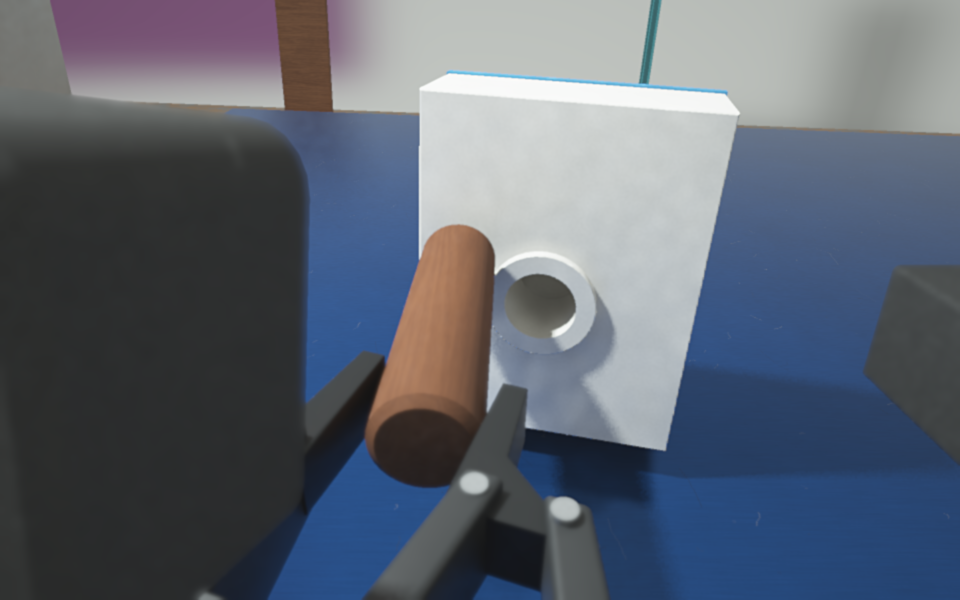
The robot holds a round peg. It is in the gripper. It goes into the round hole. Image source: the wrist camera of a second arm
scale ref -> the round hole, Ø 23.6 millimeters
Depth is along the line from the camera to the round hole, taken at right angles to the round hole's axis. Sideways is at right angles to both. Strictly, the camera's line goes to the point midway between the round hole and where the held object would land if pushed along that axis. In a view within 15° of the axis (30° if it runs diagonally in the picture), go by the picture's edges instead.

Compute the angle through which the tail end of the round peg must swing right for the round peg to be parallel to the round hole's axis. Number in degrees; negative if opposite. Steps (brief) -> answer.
Leading end at (459, 256)
50 mm back along its center line: (444, 335)
If it were straight, that would be at (411, 329)
The difference has a component of 32.2 px right
At about 3.97 px/mm, that's 32.2 / 3.97 = 8.1 mm
Its tail end leans asin(8.1 / 50) = 9° that way, so its leading end points left
Answer: -9

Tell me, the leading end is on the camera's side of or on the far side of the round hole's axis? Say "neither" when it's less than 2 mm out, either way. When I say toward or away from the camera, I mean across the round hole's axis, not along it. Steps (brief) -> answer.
Leading end at (459, 256), round hole at (539, 306)
Gap along the axis ≈ 3.0 mm
Pushed straight in, it lands at (461, 253)
Its miss has a component of 16.6 px towards the camera
Scale that way ≈ 2.77 px/mm
Offset = 16.6 / 2.77 = 6.0 mm
Answer: Camera's side

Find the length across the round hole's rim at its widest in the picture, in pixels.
72

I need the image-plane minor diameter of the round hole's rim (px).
64

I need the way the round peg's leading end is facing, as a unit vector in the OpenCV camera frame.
[0.05, -0.46, 0.88]

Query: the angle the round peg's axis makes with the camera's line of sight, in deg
24

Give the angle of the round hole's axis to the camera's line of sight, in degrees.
27
